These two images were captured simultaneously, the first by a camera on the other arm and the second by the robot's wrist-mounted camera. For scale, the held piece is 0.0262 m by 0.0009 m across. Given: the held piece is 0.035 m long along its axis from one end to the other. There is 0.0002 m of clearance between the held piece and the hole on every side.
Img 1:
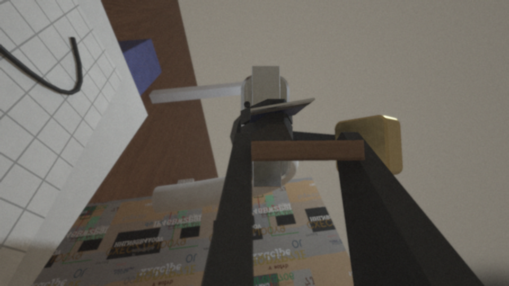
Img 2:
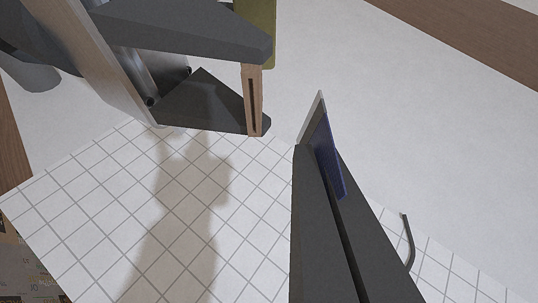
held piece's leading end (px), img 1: (283, 104)
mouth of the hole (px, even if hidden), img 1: (290, 153)
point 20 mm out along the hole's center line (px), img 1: (282, 155)
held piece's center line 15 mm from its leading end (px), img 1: (277, 111)
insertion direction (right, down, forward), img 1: [0.02, -0.08, -1.00]
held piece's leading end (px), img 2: (307, 118)
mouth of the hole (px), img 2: (252, 110)
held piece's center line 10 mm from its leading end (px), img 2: (310, 139)
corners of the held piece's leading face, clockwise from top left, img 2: (318, 90), (321, 90), (298, 139), (296, 139)
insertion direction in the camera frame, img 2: [0.02, -0.83, 0.56]
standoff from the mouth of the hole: 1.2 mm
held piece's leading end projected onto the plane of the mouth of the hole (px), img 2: (306, 115)
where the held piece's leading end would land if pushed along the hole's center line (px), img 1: (283, 103)

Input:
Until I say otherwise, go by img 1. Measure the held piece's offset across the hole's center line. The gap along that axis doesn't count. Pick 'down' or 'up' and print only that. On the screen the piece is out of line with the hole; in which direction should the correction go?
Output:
down

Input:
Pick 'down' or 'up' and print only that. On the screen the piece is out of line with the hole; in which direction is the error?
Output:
up

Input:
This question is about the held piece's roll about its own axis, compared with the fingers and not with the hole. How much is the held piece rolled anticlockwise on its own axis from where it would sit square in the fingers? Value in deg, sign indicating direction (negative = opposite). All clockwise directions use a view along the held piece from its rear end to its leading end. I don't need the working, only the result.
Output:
-10

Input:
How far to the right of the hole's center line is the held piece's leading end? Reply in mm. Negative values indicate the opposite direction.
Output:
-2.6

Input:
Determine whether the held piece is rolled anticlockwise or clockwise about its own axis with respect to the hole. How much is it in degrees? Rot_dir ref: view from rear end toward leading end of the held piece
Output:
clockwise, 10°

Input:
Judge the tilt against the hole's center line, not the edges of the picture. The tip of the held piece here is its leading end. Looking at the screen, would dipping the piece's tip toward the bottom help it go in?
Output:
No

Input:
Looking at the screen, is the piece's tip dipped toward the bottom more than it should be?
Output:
Yes
